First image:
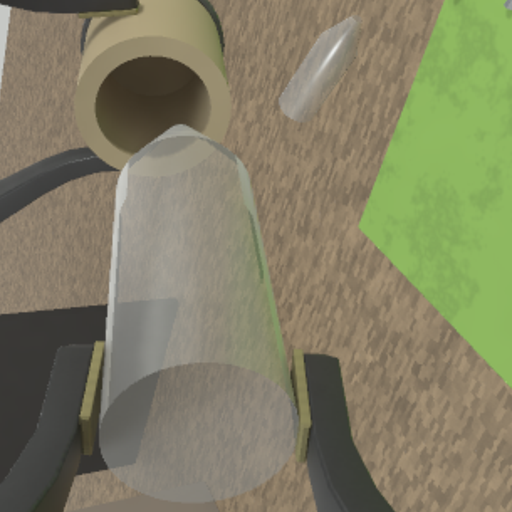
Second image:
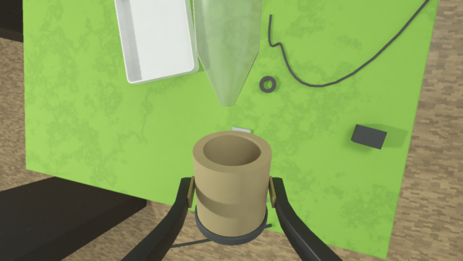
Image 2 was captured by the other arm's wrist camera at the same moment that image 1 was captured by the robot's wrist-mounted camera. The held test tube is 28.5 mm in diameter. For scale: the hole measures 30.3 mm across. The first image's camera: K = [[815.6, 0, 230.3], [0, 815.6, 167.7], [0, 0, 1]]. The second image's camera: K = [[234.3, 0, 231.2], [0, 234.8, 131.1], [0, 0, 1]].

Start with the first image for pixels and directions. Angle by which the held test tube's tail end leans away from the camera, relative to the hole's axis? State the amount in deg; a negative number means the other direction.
0
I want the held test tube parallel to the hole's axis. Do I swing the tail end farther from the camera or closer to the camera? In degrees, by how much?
0°
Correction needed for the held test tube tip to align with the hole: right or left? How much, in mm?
Left, 6 mm
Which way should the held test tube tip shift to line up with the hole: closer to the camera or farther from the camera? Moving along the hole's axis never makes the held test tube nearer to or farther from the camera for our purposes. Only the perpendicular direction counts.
Farther
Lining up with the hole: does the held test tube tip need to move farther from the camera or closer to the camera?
Farther
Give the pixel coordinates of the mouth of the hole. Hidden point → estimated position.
(153,109)
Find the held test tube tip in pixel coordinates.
(180,137)
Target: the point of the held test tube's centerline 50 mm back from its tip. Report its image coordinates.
(188,266)
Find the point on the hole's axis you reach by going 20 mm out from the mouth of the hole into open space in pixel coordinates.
(153,146)
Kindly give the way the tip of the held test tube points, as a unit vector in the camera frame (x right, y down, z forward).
[-0.08, -0.50, 0.86]
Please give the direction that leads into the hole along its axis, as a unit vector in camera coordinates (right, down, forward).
[-0.08, -0.50, 0.86]
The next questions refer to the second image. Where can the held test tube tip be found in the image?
(227,104)
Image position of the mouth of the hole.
(232,148)
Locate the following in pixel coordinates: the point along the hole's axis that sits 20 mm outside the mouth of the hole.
(232,113)
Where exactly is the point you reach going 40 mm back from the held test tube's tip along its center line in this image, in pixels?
(227,15)
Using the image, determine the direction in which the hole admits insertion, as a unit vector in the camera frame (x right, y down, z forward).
[-0.01, 0.88, 0.47]
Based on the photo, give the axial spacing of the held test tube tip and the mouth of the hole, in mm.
22 mm
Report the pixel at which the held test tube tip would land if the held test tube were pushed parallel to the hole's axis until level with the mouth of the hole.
(227,142)
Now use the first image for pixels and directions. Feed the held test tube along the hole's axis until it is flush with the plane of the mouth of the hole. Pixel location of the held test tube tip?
(177,98)
